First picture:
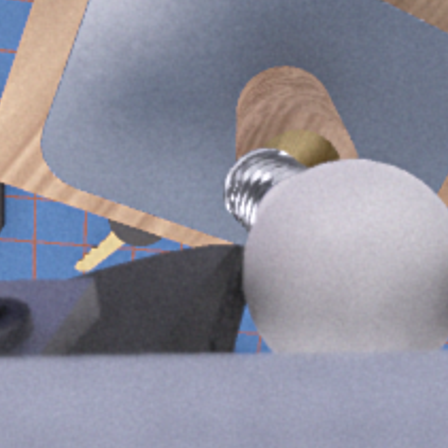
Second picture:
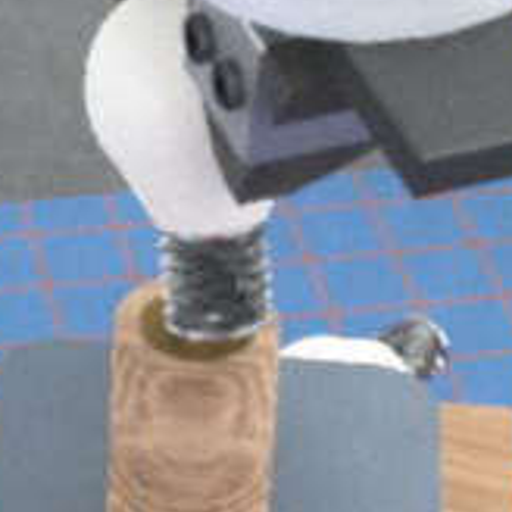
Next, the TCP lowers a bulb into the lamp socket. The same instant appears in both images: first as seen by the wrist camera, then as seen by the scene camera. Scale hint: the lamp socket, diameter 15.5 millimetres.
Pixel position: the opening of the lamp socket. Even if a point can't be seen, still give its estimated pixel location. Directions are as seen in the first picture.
(298, 172)

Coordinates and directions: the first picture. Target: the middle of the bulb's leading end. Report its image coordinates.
(261, 185)

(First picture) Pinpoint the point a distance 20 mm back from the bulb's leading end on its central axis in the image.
(316, 235)

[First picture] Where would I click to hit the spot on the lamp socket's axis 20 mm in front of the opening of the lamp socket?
(309, 222)

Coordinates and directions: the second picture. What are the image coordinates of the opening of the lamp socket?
(197, 324)

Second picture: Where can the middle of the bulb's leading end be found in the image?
(219, 325)

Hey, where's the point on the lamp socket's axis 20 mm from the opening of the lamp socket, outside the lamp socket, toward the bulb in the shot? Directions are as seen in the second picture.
(204, 196)

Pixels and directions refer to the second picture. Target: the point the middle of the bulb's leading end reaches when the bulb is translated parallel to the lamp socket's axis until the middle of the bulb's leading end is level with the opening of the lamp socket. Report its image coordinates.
(218, 352)

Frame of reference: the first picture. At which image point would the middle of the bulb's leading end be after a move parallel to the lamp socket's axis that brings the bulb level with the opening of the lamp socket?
(260, 175)

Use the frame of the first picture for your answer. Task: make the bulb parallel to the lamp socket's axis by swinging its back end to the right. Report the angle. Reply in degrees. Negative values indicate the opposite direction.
-20

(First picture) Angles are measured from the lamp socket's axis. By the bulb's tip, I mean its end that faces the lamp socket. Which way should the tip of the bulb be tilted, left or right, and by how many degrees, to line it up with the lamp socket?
Right, 20 degrees

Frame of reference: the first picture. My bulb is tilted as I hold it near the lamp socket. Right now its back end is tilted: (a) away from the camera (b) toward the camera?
a

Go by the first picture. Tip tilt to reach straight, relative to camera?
3° away from the camera.
